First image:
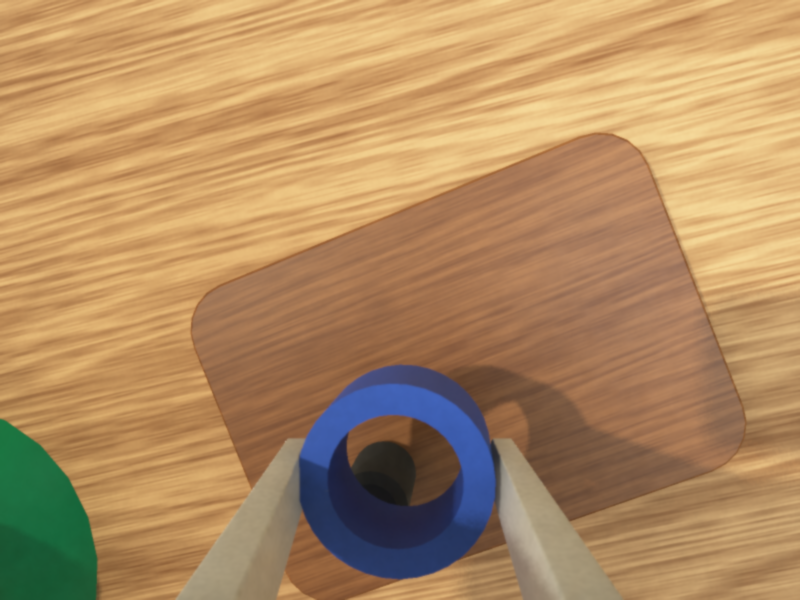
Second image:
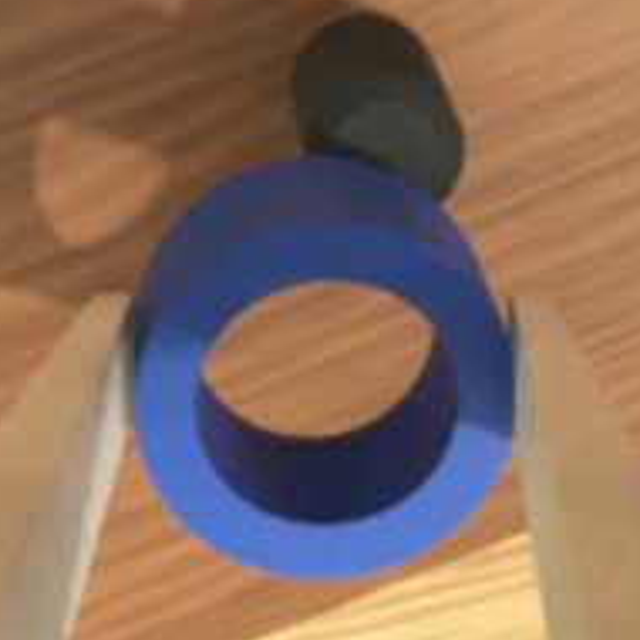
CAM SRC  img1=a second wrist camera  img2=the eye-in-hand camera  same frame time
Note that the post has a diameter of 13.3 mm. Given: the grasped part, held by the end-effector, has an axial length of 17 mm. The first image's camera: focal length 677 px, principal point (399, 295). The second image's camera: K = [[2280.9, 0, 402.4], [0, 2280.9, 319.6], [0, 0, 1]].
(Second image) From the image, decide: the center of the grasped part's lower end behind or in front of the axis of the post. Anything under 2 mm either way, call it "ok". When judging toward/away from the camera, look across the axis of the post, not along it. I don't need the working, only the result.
behind
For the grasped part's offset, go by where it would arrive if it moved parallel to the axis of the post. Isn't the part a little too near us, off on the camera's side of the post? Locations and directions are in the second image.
No
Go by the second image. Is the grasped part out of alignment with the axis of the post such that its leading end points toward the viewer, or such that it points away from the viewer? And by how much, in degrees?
away, 1 degree
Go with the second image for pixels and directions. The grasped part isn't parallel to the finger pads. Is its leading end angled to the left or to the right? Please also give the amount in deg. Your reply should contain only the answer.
left, 5 degrees
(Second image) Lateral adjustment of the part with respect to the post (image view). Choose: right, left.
Right
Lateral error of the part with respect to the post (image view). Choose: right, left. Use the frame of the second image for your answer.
Left
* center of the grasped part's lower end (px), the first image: (404, 448)
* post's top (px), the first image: (370, 511)
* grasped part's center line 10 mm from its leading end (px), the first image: (399, 467)
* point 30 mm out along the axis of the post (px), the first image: (339, 594)
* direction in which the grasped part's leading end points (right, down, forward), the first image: [0.09, -0.06, 0.99]
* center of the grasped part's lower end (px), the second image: (312, 325)
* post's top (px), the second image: (387, 158)
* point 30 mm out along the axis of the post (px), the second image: (430, 290)
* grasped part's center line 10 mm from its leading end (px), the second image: (321, 371)
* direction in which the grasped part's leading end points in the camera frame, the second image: [-0.11, -0.36, 0.93]
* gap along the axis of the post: 4.3 mm
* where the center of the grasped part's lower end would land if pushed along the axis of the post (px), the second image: (309, 305)
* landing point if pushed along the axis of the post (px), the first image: (406, 441)
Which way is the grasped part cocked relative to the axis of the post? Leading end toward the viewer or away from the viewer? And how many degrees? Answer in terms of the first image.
toward, 1 degree
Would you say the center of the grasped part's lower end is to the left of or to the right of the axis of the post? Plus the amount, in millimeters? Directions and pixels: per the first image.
right, 2.2 mm
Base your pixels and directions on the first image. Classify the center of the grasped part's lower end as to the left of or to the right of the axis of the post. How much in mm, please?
right, 2.2 mm
